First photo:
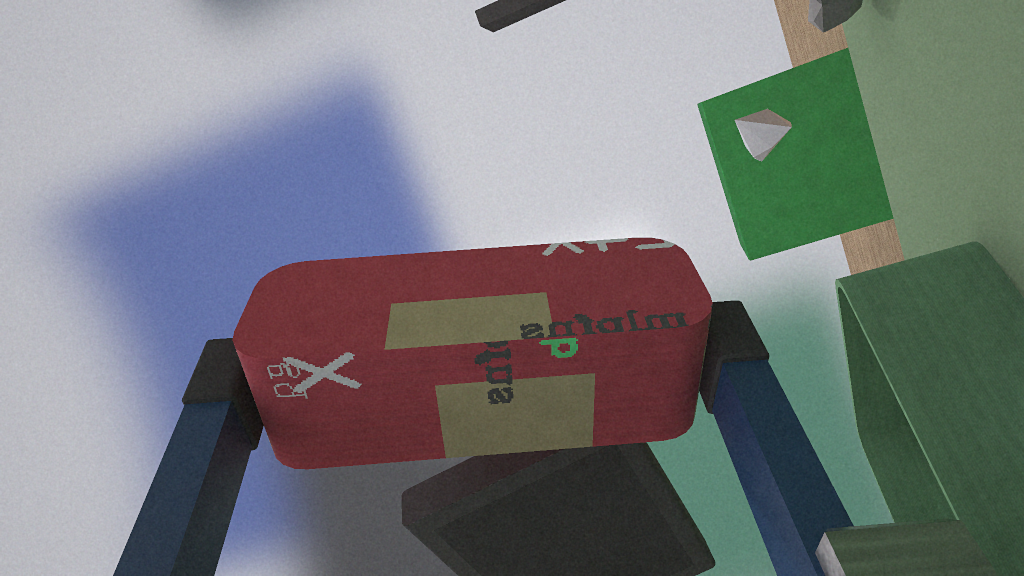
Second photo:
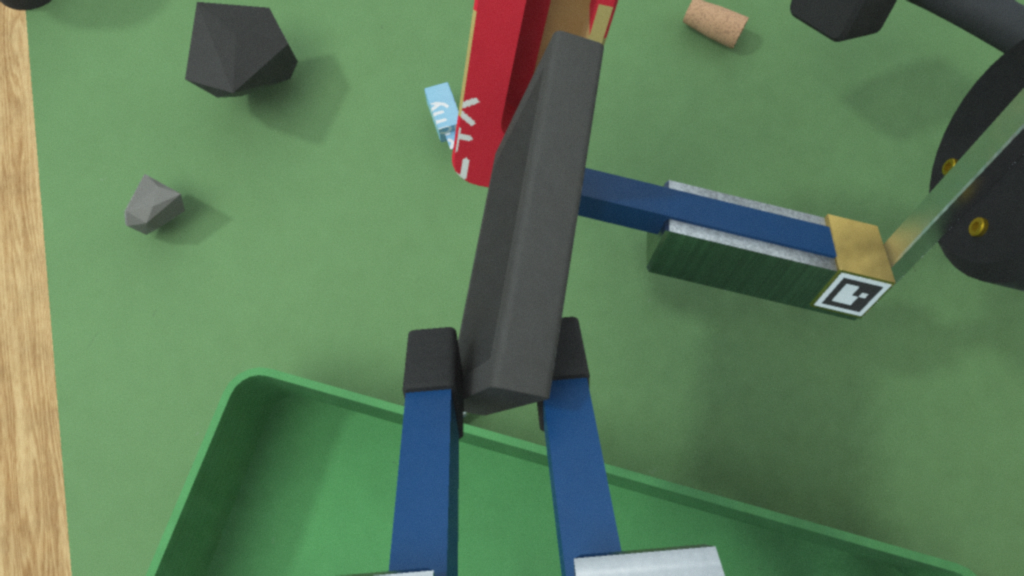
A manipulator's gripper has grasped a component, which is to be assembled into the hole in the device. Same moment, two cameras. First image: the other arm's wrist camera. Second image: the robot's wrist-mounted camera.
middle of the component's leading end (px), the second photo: [540, 109]
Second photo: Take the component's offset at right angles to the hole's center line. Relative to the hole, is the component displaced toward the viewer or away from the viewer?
Away from the viewer
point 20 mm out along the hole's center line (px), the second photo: [551, 85]
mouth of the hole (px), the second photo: [554, 34]
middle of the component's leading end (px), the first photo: [508, 456]
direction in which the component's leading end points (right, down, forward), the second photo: [0.17, -0.95, 0.27]
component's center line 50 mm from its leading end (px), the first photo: [597, 565]
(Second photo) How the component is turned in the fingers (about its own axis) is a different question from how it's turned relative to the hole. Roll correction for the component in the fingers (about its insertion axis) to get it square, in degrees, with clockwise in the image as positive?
-15°
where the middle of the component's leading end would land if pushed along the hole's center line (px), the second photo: [543, 75]
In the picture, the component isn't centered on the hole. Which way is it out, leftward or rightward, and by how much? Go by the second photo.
Leftward, 1.9 mm
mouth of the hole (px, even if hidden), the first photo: [454, 416]
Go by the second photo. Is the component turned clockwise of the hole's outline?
Yes.
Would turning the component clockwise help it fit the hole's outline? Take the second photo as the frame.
No.
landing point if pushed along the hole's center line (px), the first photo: [504, 411]
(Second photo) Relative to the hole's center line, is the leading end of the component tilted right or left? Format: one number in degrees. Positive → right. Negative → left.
6
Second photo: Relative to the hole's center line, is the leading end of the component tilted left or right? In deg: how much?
right, 6°
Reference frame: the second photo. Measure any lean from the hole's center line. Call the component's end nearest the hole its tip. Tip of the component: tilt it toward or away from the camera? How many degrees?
Away, 24°
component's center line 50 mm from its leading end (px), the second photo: [500, 330]
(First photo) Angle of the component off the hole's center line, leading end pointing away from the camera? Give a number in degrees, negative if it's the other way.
-1
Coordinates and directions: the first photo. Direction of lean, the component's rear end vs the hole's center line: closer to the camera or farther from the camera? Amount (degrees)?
farther, 1°
